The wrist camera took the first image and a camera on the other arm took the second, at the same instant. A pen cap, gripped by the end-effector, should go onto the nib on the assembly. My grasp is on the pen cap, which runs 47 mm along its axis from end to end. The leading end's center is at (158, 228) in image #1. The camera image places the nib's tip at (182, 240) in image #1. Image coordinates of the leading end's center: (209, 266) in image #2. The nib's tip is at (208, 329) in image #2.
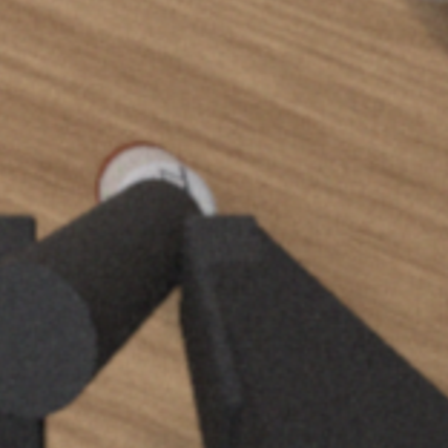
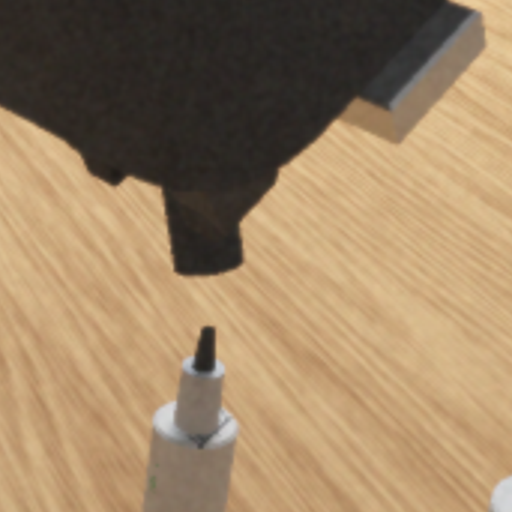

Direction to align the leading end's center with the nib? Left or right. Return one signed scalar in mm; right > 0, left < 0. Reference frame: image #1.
3.7
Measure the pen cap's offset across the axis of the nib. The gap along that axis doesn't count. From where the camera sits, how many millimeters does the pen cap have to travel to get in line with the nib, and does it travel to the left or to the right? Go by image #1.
3.7 mm, to the right
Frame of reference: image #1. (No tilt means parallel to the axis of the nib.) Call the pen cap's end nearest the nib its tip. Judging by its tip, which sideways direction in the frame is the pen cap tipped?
Right
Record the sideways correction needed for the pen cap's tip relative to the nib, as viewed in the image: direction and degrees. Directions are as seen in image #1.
Left, 19°
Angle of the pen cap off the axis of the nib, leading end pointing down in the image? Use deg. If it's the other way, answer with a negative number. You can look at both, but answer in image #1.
-1
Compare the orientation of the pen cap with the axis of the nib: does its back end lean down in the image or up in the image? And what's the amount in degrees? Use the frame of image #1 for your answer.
1° down
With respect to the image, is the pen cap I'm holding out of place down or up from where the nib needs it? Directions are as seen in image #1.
up
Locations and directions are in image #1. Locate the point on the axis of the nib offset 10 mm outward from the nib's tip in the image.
(194, 255)
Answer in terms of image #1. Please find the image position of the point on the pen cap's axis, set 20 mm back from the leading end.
(113, 265)
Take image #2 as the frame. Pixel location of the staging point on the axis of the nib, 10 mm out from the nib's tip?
(216, 272)
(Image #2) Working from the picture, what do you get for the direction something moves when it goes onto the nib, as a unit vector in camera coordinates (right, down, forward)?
[-0.12, 0.88, 0.47]
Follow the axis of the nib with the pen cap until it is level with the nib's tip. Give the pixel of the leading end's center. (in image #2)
(203, 314)
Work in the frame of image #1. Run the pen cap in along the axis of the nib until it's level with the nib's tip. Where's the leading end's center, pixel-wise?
(150, 217)
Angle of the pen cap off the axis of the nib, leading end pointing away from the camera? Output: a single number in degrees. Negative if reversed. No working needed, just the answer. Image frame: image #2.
-11
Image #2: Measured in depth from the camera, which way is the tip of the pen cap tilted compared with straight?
Toward the camera
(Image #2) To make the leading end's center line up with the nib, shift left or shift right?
Right
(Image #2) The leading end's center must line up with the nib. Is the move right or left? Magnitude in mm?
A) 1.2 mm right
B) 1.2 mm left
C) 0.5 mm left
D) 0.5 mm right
A
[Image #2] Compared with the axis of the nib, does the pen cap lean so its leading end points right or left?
Right
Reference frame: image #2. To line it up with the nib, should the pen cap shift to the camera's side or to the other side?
the camera's side
